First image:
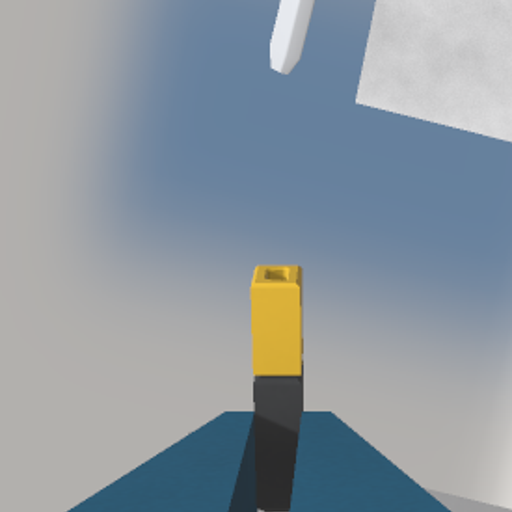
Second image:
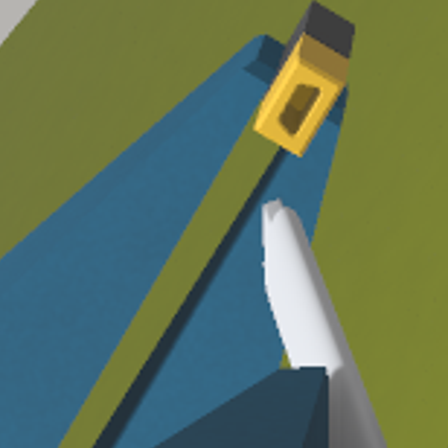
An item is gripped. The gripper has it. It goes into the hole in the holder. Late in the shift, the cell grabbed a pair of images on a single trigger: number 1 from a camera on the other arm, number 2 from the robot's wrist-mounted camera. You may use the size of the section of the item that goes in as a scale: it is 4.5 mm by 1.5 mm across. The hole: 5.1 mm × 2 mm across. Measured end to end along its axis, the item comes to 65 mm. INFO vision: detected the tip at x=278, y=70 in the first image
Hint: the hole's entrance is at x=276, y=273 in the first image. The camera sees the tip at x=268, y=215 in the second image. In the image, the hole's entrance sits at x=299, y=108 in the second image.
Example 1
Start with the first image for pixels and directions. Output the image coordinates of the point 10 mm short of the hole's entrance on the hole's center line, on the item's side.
x=275, y=177
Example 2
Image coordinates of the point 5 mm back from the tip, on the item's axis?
x=292, y=18
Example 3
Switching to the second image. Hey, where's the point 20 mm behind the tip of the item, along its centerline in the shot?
x=309, y=329
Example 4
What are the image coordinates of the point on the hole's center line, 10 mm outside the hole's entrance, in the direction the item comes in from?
x=291, y=137
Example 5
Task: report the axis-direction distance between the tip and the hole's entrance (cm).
2.09
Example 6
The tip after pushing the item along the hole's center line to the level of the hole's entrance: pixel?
x=285, y=146
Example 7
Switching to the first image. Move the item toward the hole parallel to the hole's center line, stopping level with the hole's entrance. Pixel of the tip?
x=282, y=283
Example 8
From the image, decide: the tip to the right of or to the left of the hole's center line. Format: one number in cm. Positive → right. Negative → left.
0.06
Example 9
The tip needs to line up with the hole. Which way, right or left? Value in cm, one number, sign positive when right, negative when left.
-0.06
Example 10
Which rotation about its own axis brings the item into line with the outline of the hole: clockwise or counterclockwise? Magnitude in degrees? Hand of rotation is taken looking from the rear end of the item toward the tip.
30° clockwise
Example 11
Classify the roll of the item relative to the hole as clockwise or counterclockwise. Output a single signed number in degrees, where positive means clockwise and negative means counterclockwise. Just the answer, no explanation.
-30
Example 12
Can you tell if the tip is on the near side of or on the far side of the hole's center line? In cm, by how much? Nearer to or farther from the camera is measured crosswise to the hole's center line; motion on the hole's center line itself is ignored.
0.38 cm to the near side
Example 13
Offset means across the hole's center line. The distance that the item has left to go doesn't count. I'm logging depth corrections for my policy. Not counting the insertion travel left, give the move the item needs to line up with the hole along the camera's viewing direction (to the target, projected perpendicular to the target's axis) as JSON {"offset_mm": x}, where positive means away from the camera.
{"offset_mm": 3.8}
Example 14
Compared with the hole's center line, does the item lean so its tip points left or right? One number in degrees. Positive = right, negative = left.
-15
